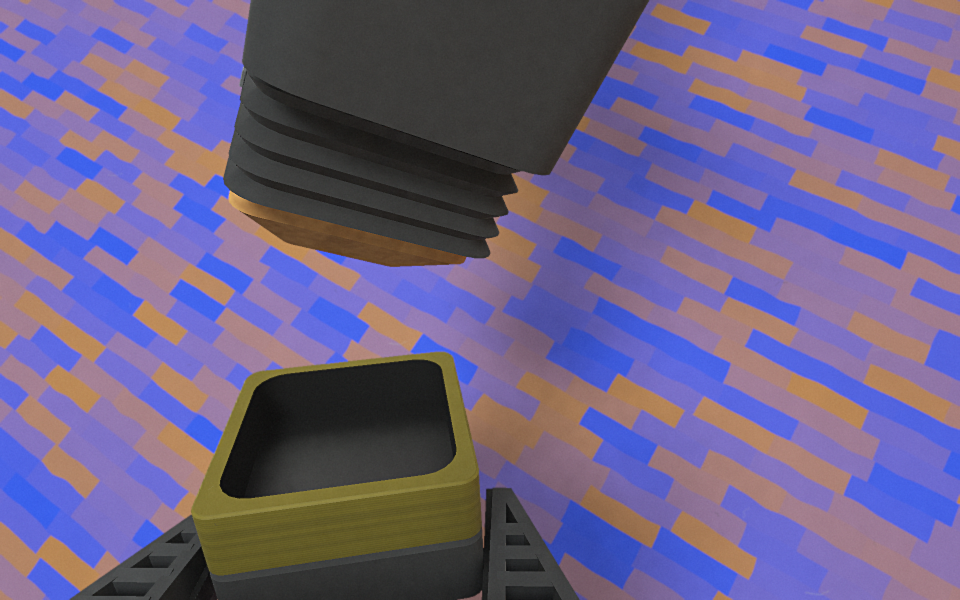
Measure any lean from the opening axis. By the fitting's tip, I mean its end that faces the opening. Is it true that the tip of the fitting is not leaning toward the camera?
Yes
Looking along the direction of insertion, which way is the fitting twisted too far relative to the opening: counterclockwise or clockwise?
counterclockwise
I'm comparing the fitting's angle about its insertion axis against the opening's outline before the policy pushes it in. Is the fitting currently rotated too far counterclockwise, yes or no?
Yes.
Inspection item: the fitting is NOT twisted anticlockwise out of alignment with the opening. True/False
False
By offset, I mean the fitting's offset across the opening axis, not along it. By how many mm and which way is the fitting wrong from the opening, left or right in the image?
3 mm right
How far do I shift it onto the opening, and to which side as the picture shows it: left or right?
3 mm to the left
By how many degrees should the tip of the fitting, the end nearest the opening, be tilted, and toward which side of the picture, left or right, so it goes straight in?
23° to the right
